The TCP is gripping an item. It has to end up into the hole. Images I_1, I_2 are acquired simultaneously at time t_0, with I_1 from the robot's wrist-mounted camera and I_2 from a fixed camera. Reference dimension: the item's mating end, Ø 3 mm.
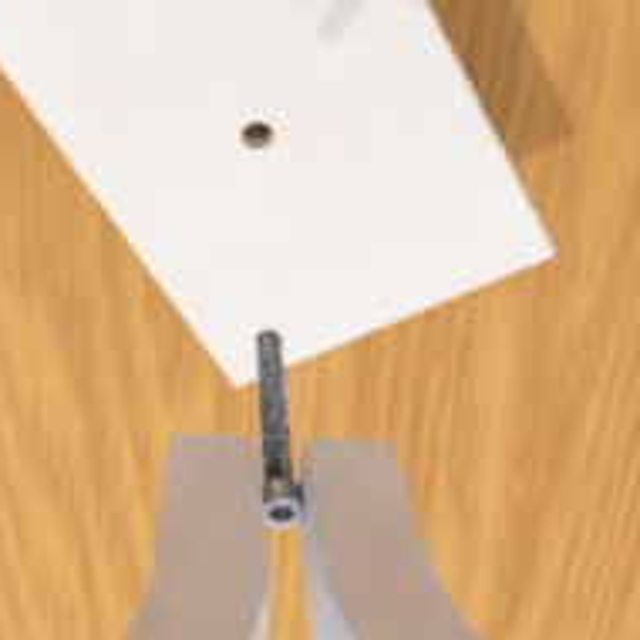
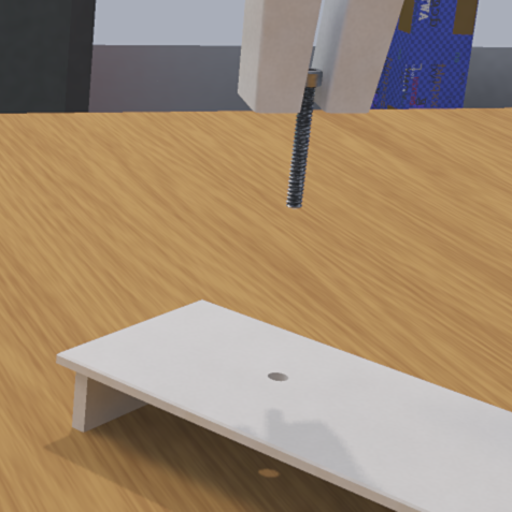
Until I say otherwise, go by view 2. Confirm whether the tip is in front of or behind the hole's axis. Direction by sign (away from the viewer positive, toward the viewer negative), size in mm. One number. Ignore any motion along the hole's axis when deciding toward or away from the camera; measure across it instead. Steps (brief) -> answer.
View 2: tip at (293, 206), hole at (278, 376)
View 1: tip at (268, 338), hole at (257, 136)
Let g be the gap along the axis, d the offset away from view 2's camera, and s the offset to the right in view 2
s ≈ -0.7 mm
In view 2 it looks 30.4 mm out along the axis: 0.92 g + 0.4 d = 30.4
In view 1 it looks -0.4 mm across the axis (right is positive): -0.56 d - 0.83 s = -0.4
Solving: g = 32.3 mm, d = 1.8 mm
So: 1.8

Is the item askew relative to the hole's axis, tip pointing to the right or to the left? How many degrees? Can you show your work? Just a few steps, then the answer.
Tip at (293, 206)
20 mm back along its center line: (306, 97)
If it were straight, that would be at (306, 97)
The difference has a component of 0.0 px to the left
At about 5.79 px/mm, that's 0.0 / 5.79 = 0.0 mm
Its back end leans asin(0.0 / 20) = 0° that way
So: 0°

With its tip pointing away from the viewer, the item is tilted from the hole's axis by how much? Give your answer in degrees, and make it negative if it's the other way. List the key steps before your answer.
If it were straight, the item would be seen about 73° from end-on
It's seen about 74° from end-on
Its back end leans 74 - 73 = 1° away from the viewer, so its tip points toward the viewer
So: -1

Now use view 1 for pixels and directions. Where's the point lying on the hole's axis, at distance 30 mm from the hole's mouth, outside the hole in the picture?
(270, 309)

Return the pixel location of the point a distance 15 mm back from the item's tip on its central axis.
(275, 440)

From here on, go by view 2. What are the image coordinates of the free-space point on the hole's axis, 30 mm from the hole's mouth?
(296, 222)

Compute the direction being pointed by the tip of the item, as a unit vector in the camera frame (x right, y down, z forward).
[-0.07, 0.95, 0.29]

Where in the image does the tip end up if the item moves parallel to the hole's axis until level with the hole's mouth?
(274, 372)

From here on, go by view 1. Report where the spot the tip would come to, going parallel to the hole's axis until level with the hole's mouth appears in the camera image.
(254, 150)
